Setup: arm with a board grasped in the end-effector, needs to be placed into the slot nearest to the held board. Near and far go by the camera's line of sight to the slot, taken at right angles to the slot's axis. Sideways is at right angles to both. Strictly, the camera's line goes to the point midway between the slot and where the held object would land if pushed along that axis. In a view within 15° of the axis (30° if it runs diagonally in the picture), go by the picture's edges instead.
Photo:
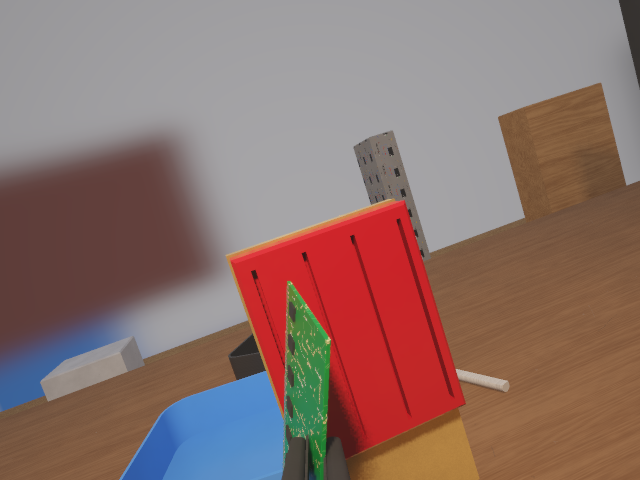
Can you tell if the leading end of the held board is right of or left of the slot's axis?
Left

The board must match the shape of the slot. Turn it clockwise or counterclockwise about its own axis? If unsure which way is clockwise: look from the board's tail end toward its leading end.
Counterclockwise

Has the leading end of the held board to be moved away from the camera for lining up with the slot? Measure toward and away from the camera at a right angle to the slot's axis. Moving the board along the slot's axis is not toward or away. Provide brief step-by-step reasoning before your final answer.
Leading end at (286, 387), slot at (286, 368)
Gap along the axis ≈ 15.2 mm
Pushed straight in, it lands at (281, 376)
Its miss has a component of 4.6 px away from the camera
Scale that way ≈ 2.0 px/mm
Offset = 4.6 / 2.0 = 2.3 mm
Answer: No

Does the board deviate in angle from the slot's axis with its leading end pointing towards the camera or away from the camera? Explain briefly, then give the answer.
If it were straight, the board would be seen about 23° from end-on
It's seen about 33° from end-on
Its tail end leans 33 - 23 = 10° away from the camera, so its leading end points towards the camera
Answer: Towards

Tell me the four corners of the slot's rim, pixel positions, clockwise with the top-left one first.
(252, 275), (256, 273), (319, 456), (315, 458)

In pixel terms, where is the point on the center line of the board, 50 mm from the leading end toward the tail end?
(315, 467)

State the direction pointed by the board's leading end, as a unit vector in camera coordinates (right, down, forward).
[-0.26, -0.21, 0.94]

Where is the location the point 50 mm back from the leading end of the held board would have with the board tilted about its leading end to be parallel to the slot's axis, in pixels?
(309, 444)
